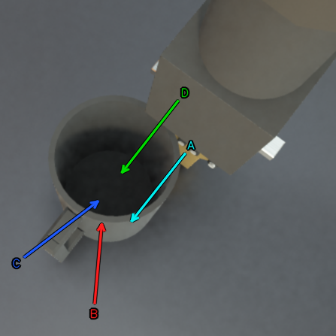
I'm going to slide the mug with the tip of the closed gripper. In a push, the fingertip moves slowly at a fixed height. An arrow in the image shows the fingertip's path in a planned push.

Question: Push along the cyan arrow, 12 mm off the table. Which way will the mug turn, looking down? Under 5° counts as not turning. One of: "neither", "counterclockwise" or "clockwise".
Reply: clockwise

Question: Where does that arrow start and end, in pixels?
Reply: From [184, 153] to [131, 220]
